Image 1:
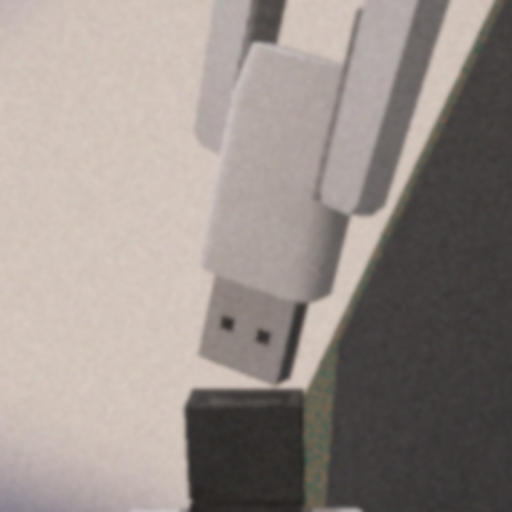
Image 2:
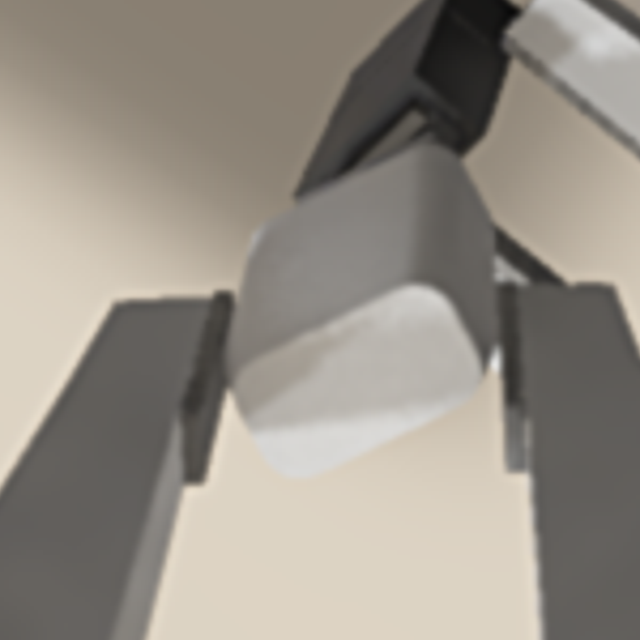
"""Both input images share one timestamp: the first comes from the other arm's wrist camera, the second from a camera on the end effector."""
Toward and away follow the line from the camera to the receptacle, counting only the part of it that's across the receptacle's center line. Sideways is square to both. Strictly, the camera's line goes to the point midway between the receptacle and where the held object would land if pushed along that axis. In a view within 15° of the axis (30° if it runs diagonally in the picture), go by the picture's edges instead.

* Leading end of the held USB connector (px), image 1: (243, 368)
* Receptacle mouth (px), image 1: (244, 397)
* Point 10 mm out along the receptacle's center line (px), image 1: (242, 324)
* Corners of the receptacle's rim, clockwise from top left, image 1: (200, 391), (292, 391), (290, 404), (195, 403)
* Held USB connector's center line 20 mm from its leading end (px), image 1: (277, 220)
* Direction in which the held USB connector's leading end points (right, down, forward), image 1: [-0.22, 0.92, 0.33]
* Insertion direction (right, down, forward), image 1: [0.02, 0.95, 0.32]
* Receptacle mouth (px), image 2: (388, 166)
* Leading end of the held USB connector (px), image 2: (377, 189)
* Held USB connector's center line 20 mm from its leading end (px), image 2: (368, 274)
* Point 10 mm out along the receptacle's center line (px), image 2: (363, 227)
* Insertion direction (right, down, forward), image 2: [0.16, -0.39, 0.91]
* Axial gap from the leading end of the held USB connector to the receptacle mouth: 4 mm
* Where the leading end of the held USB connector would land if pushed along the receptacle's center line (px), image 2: (386, 165)
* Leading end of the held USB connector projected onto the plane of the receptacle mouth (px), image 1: (244, 397)

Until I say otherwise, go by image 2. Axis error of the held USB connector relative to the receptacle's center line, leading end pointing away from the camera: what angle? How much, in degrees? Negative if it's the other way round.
13

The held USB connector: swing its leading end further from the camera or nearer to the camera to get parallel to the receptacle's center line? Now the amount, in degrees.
13° nearer

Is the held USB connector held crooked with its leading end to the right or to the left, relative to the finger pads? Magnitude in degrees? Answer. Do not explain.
0°

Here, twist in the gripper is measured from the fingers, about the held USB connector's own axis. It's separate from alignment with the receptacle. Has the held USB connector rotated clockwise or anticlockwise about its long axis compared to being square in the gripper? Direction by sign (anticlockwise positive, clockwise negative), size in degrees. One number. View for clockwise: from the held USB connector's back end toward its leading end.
25

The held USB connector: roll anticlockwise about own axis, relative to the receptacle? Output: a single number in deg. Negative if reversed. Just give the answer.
-21

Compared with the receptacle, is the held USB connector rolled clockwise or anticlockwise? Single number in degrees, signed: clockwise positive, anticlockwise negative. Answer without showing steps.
21
